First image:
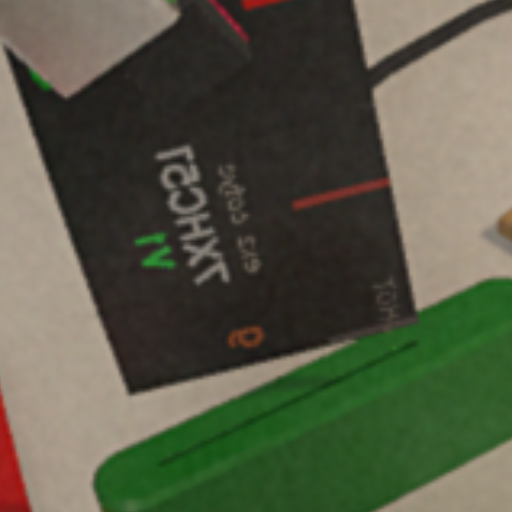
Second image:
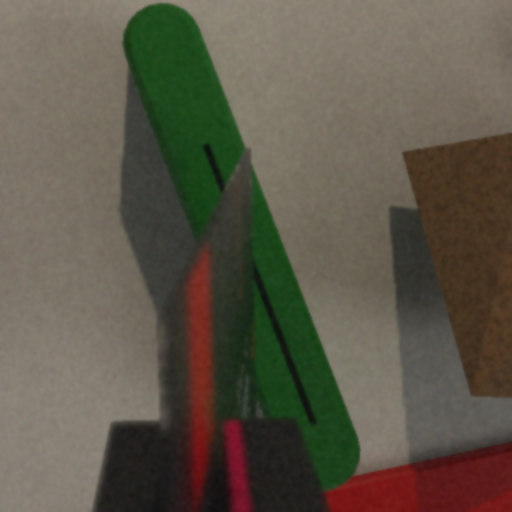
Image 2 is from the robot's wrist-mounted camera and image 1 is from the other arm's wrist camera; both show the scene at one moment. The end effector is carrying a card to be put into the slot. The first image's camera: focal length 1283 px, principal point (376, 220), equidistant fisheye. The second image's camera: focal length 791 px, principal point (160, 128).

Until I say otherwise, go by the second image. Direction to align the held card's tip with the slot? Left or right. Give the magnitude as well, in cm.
right, 0.26 cm
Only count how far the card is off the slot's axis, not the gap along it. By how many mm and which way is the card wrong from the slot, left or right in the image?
2.6 mm left
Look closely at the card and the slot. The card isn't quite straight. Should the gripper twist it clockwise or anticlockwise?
anticlockwise
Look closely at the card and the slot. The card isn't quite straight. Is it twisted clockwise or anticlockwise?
clockwise
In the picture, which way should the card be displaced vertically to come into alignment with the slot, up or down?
Up
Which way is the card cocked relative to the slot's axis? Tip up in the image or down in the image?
up
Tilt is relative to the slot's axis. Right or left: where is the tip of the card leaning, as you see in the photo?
right
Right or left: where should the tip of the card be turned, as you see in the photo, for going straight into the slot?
left
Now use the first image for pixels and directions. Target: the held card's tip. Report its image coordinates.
(273, 359)
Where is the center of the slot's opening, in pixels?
(290, 401)
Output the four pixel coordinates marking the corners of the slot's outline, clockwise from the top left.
(162, 459), (409, 342), (412, 346), (164, 464)
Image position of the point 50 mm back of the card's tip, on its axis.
(204, 116)
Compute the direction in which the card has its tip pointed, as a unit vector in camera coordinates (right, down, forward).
[0.18, 0.82, 0.54]
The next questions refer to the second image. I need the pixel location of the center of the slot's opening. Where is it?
(259, 284)
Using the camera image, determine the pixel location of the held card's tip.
(251, 306)
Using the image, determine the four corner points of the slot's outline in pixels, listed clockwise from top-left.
(204, 151), (210, 149), (315, 419), (309, 421)
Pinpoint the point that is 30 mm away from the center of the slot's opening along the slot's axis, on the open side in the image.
(288, 322)
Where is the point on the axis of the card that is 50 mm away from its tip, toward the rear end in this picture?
(226, 454)
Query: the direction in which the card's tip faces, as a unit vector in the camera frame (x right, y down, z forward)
[0.17, -0.09, 0.98]
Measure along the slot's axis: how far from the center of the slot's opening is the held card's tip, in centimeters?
0.91 cm
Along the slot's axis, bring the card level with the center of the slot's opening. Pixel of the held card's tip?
(245, 296)
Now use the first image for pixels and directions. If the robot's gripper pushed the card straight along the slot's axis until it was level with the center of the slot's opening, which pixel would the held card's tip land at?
(277, 392)
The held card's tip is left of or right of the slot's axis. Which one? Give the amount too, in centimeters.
left, 0.21 cm
